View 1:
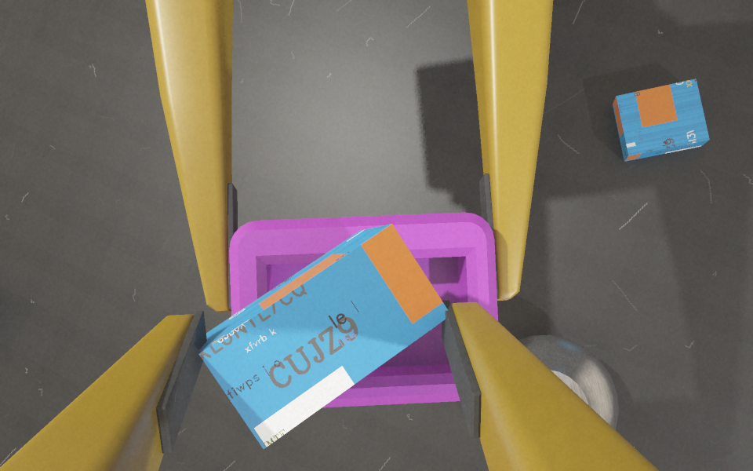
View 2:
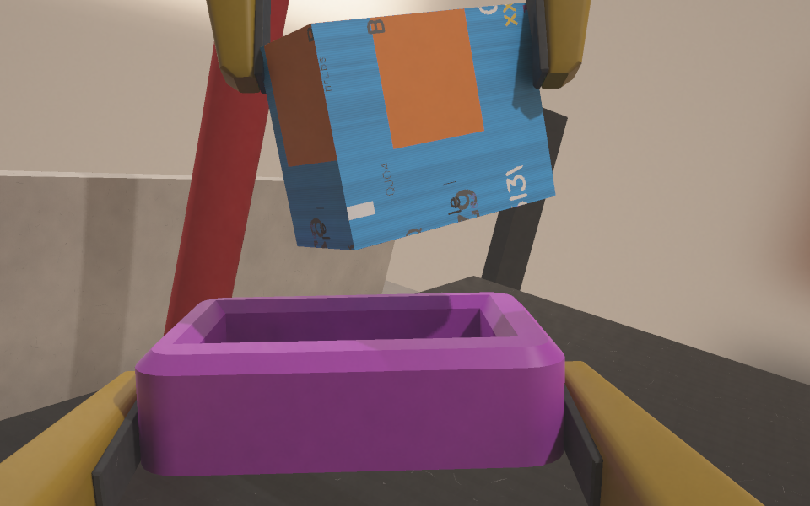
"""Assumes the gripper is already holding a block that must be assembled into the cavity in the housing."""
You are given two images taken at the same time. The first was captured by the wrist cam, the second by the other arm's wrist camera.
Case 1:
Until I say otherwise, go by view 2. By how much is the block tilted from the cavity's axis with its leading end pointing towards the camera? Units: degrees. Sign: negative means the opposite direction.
-0.5
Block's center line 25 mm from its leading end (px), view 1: (325, 331)
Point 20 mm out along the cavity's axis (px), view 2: (347, 190)
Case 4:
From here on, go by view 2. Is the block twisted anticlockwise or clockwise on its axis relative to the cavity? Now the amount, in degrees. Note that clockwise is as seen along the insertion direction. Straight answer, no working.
Anticlockwise, 31.2 degrees
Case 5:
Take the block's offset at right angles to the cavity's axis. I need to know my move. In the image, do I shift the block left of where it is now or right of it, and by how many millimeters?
Left of it, 12.5 mm
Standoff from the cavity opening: 15.3 mm
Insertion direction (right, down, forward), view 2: [0.02, 0.99, 0.14]
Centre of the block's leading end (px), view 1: (308, 319)
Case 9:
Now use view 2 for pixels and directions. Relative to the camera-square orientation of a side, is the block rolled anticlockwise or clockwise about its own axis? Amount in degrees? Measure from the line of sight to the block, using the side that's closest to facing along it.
Anticlockwise, 33.6 degrees
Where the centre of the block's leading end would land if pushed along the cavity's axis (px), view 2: (429, 317)
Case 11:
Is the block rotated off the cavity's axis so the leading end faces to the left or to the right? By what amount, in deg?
Right, 9.4 degrees
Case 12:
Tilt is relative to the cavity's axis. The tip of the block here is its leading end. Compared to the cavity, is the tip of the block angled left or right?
Right.
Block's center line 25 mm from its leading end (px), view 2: (399, 57)
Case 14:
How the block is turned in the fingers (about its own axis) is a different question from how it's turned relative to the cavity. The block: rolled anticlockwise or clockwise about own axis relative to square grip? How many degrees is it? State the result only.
Anticlockwise, 31.3 degrees
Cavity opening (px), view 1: (369, 319)
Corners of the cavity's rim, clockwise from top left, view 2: (224, 302), (479, 297), (502, 333), (190, 340)
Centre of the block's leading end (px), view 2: (428, 220)
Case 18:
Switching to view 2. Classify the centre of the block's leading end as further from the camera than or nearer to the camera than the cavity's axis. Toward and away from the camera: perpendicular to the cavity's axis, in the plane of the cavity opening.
Nearer
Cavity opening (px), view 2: (350, 316)
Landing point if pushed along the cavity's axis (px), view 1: (311, 313)
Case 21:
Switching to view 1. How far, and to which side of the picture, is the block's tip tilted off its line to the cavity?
9.4° to the left
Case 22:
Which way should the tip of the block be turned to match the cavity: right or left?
Right
